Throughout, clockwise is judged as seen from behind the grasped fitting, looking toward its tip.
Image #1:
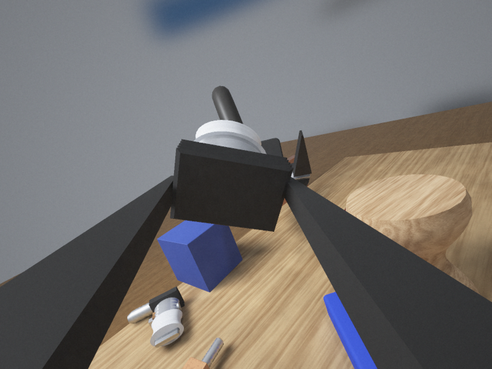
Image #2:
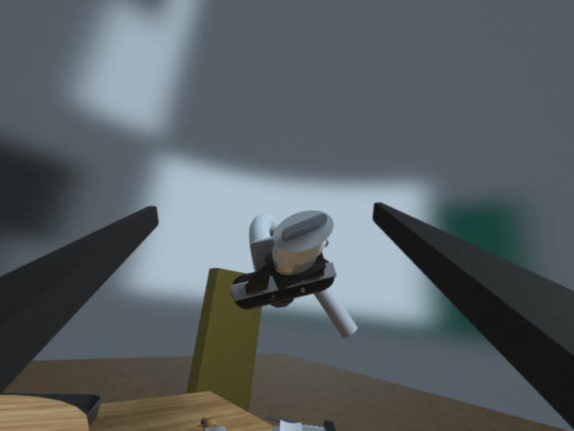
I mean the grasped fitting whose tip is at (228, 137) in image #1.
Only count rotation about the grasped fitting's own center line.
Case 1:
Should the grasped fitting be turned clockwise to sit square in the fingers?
no

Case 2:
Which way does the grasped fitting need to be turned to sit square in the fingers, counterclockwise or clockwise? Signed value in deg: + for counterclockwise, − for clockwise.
11
